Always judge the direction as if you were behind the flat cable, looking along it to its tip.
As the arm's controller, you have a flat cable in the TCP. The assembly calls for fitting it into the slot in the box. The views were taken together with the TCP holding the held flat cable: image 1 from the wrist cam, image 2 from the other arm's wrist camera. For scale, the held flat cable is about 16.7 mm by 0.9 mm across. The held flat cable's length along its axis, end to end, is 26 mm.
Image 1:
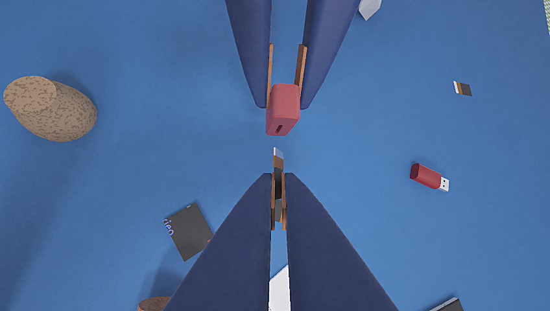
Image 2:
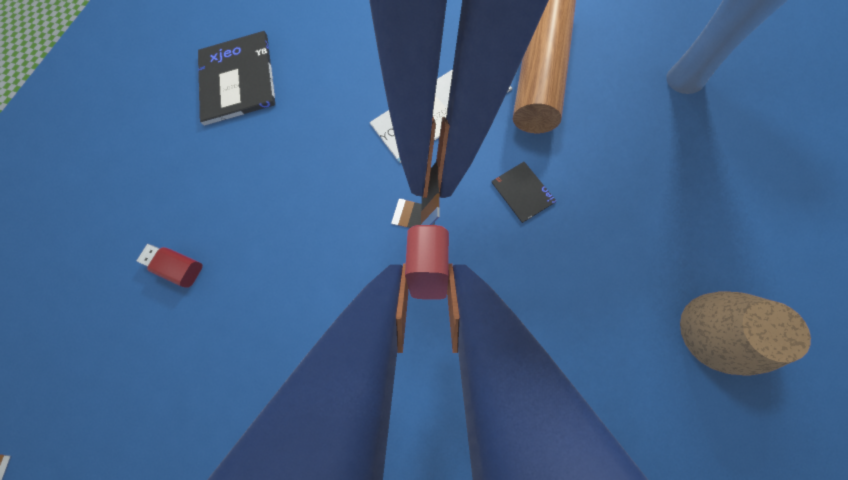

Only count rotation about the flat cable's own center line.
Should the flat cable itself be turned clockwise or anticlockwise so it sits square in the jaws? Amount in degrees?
15.0 deg clockwise
